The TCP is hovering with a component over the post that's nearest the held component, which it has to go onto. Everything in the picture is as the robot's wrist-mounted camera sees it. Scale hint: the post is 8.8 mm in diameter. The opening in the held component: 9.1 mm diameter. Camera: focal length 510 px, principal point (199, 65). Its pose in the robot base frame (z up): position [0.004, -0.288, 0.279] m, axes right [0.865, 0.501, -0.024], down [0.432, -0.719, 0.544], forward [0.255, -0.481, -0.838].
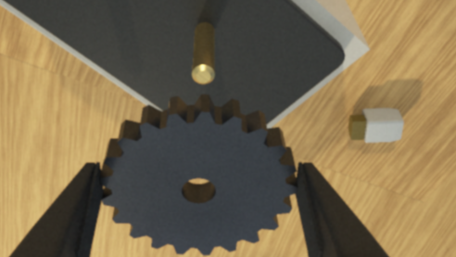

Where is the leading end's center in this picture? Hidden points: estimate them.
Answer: (198, 171)

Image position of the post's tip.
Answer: (203, 76)

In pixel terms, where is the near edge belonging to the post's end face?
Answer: (203, 70)

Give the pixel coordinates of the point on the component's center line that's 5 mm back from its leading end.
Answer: (198, 185)

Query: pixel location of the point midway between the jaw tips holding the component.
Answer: (199, 176)

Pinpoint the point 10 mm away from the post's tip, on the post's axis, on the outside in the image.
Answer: (202, 92)

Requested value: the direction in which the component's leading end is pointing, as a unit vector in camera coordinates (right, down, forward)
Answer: [0.00, -0.53, 0.85]

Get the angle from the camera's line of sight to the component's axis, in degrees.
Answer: 44

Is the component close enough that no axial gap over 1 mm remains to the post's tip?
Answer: no

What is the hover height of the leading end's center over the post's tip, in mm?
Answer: 59.8

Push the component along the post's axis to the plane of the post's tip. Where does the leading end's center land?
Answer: (202, 56)

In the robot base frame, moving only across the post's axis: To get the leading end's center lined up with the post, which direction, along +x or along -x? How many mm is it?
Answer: 4.8 mm +x

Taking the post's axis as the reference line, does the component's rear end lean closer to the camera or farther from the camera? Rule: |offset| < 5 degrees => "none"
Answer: none

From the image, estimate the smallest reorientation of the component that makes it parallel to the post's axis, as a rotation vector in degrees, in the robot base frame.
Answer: [1, -1, 0]

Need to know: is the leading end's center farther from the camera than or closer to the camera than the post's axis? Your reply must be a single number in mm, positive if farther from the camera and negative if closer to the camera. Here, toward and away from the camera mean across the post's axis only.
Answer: -9.1

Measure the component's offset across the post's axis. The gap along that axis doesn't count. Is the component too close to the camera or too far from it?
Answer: Too close

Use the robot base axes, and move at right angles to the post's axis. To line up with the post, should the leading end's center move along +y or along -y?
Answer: -y
